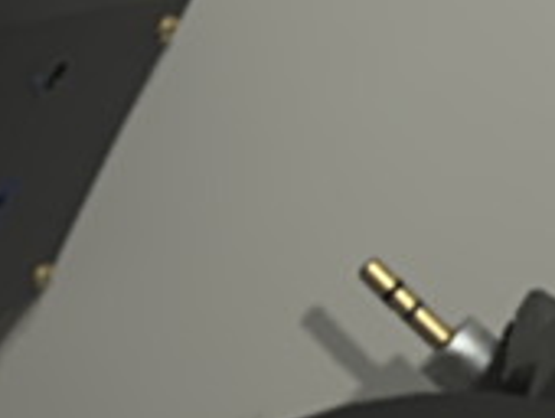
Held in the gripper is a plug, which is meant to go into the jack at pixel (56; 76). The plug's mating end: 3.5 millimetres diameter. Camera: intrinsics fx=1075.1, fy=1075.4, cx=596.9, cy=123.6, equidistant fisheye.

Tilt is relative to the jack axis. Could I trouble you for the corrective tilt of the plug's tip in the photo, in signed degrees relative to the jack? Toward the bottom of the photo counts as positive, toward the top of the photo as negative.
+12°
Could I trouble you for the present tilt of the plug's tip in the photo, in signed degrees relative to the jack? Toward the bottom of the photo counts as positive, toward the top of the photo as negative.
-12°
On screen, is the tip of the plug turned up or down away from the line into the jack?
up
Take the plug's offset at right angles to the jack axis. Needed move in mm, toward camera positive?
9 mm
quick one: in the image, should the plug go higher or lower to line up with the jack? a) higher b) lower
b
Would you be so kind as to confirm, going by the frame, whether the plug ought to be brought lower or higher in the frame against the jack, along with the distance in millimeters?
Lower, 2 mm
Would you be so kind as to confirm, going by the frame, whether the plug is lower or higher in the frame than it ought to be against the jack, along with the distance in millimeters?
Higher, 2 mm
